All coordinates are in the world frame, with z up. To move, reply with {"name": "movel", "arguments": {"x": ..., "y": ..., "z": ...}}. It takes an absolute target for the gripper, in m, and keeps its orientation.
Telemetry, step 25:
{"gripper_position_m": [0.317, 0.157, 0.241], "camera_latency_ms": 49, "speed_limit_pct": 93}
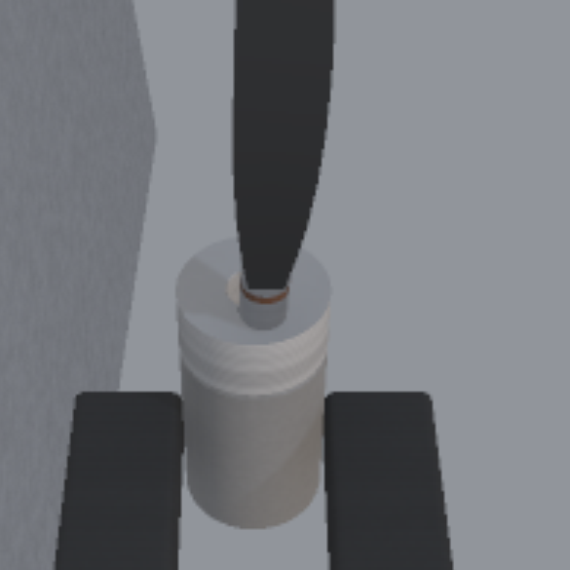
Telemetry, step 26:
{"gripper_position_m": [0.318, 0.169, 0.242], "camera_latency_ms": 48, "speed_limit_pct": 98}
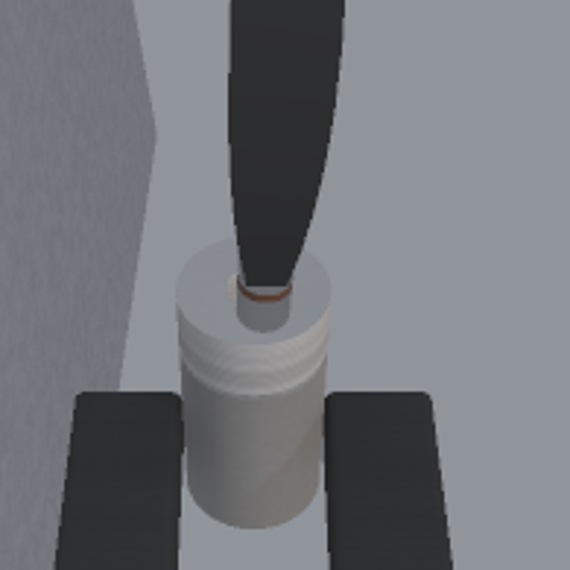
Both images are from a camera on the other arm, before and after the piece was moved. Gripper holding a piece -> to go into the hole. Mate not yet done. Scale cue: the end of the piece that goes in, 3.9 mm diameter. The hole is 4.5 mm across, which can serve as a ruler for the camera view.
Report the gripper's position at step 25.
[0.317, 0.157, 0.241]
